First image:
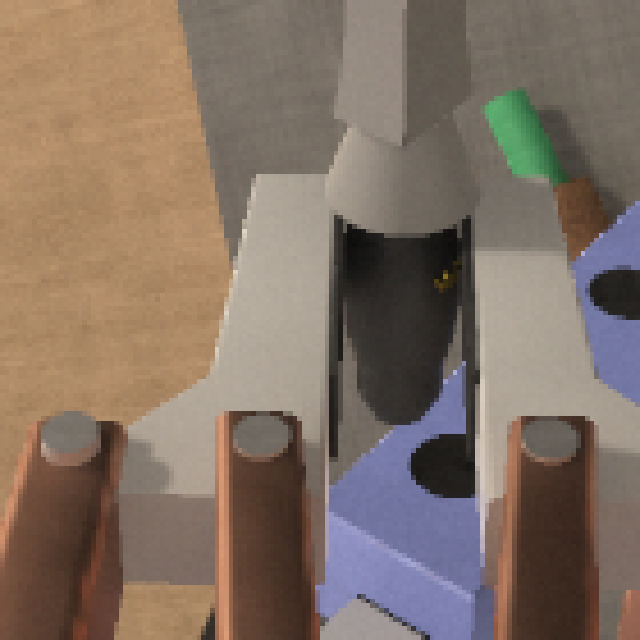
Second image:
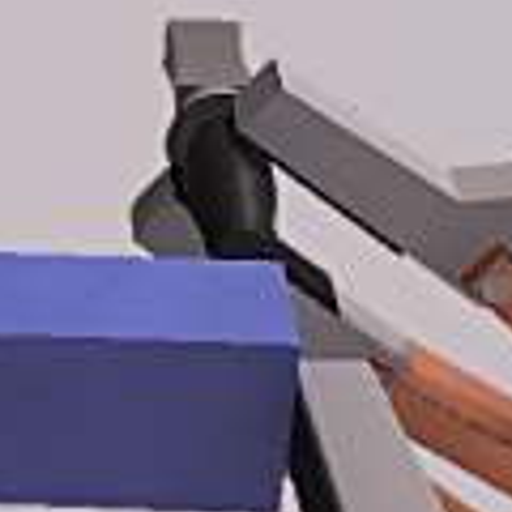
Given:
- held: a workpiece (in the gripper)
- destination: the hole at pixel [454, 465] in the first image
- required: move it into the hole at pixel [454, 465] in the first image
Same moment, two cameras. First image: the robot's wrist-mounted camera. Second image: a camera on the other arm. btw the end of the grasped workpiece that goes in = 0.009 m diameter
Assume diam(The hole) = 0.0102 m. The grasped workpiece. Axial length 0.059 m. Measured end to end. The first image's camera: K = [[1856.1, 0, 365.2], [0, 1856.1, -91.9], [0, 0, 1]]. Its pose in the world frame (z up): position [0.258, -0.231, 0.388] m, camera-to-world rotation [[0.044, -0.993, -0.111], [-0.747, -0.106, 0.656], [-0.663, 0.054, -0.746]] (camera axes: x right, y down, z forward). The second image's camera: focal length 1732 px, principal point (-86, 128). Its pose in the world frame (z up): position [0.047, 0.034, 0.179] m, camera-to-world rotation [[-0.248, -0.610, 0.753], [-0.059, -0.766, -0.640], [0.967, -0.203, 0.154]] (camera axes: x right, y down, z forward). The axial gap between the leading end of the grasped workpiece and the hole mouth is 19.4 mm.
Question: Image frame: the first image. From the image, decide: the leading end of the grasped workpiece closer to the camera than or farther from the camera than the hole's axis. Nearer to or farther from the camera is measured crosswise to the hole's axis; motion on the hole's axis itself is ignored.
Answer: closer
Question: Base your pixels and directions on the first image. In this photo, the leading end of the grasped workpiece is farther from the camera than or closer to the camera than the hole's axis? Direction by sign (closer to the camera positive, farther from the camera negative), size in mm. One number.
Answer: 12
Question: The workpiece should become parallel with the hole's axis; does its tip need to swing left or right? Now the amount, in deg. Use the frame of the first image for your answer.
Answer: 0.0°
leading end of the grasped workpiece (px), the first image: (399, 405)
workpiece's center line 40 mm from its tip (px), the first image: (404, 75)
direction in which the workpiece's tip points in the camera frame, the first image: [-0.01, 0.89, 0.46]
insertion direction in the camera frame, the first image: [-0.01, 0.89, 0.46]
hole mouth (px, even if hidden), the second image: (140, 326)
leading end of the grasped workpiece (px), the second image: (242, 250)
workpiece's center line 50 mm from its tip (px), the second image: (206, 69)
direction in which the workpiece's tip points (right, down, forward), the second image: [-0.06, 0.47, -0.88]
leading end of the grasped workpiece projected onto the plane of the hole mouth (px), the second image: (260, 343)
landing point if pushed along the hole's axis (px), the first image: (396, 544)
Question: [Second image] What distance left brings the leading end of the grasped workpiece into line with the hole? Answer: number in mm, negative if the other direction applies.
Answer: 13
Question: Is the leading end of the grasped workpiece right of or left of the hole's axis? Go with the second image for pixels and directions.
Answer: right
